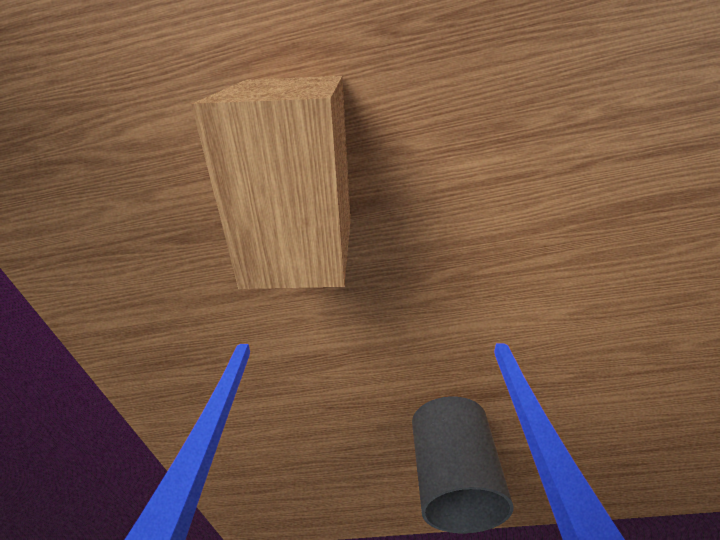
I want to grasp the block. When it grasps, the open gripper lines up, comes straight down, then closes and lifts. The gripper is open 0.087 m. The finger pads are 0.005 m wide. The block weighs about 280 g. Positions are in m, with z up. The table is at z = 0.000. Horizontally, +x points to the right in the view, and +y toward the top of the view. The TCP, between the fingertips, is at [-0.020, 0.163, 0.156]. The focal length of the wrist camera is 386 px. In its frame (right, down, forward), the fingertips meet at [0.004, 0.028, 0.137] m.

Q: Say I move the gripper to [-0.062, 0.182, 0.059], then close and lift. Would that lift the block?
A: Yes.

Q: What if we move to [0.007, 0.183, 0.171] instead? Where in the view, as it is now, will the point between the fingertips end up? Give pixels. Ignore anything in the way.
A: [464, 333]

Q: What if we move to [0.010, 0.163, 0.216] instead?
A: [504, 539]

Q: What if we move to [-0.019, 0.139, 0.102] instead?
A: [371, 306]

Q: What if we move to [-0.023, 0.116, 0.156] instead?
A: [361, 430]

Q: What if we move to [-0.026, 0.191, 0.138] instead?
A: [354, 254]

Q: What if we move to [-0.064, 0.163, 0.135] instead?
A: [260, 307]

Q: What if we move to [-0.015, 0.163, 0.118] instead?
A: [381, 286]

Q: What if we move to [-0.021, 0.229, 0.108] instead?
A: [368, 123]
